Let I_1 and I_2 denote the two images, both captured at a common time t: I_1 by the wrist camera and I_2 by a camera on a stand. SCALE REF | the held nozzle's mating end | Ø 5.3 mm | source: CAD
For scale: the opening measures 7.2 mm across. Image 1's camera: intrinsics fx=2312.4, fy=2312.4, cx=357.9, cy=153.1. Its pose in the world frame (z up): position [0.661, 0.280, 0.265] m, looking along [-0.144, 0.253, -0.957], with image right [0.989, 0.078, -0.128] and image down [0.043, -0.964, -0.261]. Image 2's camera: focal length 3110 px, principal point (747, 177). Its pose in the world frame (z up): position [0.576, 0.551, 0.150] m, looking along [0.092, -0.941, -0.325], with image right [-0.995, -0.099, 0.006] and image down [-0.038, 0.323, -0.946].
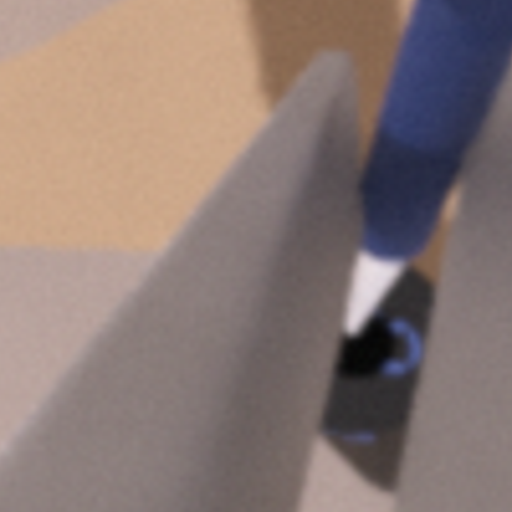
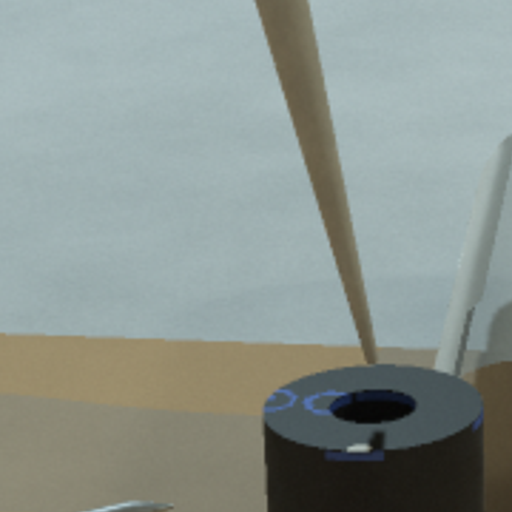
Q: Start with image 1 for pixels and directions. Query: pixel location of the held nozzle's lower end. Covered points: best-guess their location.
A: (351, 327)
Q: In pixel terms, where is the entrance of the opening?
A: (359, 342)
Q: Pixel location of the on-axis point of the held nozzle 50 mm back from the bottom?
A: (398, 202)
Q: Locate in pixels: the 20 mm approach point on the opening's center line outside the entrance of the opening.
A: (330, 300)
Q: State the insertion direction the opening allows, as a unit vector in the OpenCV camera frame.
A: [0.13, 0.26, 0.96]
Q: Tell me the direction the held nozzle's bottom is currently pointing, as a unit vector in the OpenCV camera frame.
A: [-0.07, 0.25, 0.96]
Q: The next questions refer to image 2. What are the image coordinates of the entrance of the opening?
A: (373, 406)
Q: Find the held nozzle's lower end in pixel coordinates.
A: (372, 361)
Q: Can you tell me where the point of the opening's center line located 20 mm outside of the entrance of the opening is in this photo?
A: (364, 177)
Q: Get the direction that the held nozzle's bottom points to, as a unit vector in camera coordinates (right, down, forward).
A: [0.19, 0.93, 0.31]
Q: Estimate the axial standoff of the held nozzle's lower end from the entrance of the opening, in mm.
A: 4 mm
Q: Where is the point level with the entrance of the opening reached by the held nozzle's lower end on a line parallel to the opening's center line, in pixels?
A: (374, 409)
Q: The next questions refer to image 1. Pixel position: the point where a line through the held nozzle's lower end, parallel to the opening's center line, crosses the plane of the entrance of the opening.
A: (357, 335)
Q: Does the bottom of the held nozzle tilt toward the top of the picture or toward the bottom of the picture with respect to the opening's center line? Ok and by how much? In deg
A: 0°
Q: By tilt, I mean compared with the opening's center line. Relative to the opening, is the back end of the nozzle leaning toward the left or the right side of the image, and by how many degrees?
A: Toward the right side, 12 degrees
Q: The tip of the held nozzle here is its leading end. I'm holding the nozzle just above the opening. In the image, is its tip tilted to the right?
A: No
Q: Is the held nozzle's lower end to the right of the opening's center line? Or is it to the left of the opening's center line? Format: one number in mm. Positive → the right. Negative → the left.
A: 0
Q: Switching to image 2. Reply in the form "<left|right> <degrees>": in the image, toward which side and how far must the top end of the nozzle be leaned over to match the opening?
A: right 11
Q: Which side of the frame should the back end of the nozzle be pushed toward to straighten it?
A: Right
